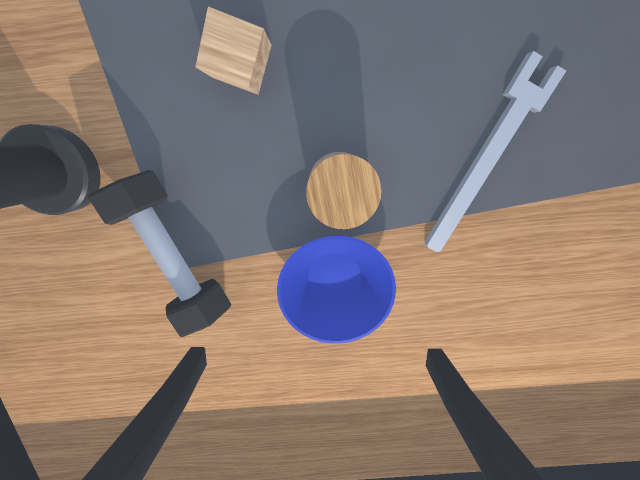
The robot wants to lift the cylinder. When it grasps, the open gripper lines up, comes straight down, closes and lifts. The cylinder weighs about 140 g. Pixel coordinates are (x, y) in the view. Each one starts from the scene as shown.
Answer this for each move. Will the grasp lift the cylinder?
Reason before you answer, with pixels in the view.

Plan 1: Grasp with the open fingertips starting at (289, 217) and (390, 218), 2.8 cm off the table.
Way in: clear.
The fingers overlap it by 4.1 cm from their tips.
They meet a corner or a slope.
That's too steep for friction to hold.
Answer: No

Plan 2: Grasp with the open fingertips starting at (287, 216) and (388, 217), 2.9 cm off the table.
Way in: clear.
The fingers overlap it by 4.0 cm from their tips.
They meet a corner or a slope.
That's too steep for friction to hold.
Answer: No

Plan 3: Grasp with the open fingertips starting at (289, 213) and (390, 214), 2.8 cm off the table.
Way in: clear.
The fingers overlap it by 4.1 cm from their tips.
They meet a corner or a slope.
That's too steep for friction to hold.
Answer: No

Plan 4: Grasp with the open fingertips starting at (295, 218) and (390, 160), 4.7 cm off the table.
Way in: clear.
The fingers overlap it by 2.2 cm from their tips.
Width at the pads: 6.4 cm
Once gripped, the pads press on it head-on.
Weight: about 140 g
Center of mass: (341, 187), 0.1 cm horizontally from the middle of where it's gripped
The pads can hold that.
Answer: Yes

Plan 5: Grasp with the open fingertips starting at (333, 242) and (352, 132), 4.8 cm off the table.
Way in: clear.
The fingers overlap it by 2.0 cm from their tips.
Width at the pads: 6.4 cm
Once gripped, the pads press on it head-on.
Weight: about 140 g
Center of mass: (341, 187), 0.0 cm horizontally from the middle of where it's gripped
The pads can hold that.
Answer: Yes

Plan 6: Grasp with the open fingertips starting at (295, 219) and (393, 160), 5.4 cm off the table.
Way in: clear.
The fingers overlap it by 1.4 cm from their tips.
Width at the pads: 6.4 cm
Once gripped, the pads press on it head-on.
Weight: about 140 g
Center of mass: (341, 187), 0.0 cm horizontally from the middle of where it's gripped
The pads can hold that.
Answer: Yes
